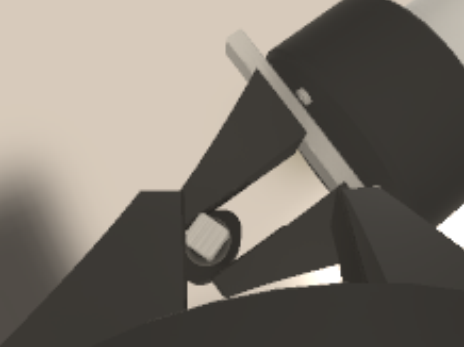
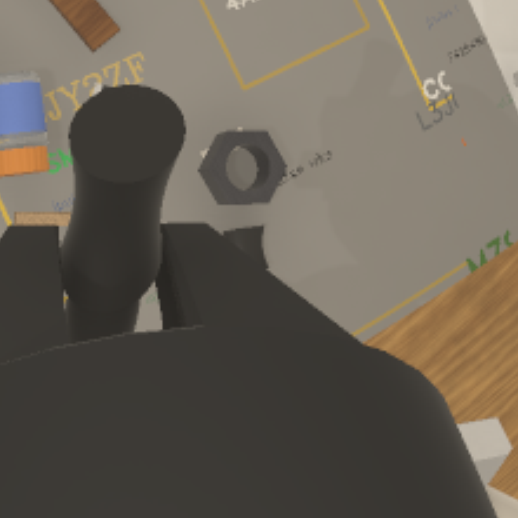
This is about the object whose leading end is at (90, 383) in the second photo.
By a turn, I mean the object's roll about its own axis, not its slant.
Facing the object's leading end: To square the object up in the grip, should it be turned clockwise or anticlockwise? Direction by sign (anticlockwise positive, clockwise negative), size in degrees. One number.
-19
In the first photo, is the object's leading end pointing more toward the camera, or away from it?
toward
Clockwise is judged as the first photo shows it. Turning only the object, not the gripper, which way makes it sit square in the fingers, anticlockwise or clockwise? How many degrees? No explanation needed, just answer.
19° clockwise
